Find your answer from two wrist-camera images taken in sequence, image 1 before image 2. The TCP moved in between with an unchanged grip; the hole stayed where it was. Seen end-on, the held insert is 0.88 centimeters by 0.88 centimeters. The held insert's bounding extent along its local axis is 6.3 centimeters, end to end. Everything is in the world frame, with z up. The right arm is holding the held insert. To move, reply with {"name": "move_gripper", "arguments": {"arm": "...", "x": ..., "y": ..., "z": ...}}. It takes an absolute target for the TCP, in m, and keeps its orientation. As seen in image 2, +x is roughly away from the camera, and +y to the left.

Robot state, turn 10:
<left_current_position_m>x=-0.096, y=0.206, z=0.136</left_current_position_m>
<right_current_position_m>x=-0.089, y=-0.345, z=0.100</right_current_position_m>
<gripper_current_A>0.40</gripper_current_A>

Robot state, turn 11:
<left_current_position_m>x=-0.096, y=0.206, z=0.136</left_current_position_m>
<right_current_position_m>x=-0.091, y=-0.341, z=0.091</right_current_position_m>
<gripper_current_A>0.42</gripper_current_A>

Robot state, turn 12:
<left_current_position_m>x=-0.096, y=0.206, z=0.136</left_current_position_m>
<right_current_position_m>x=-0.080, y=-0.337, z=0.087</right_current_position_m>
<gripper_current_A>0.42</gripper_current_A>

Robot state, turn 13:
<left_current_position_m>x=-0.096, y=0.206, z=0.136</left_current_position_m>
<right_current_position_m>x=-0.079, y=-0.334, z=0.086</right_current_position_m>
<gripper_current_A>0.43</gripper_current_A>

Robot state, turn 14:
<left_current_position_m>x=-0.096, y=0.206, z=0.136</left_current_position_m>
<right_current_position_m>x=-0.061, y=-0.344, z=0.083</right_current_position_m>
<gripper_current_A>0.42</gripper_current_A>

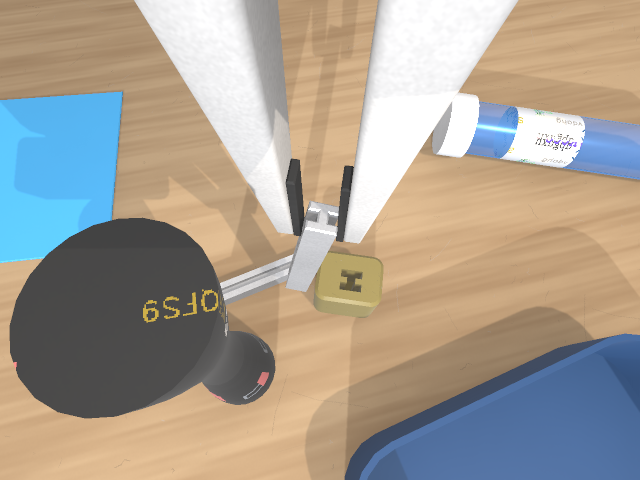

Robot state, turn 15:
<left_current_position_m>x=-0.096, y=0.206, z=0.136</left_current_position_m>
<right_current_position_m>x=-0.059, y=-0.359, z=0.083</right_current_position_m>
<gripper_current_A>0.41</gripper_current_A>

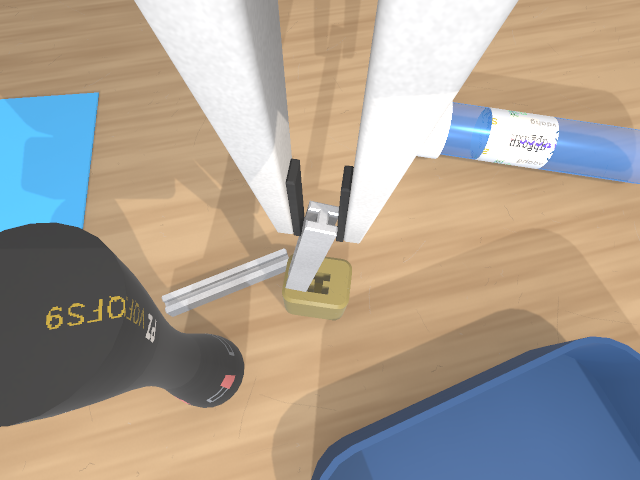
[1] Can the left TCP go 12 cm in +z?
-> {"name": "move_gripper", "arguments": {"arm": "left", "x": -0.096, "y": 0.206, "z": 0.256}}
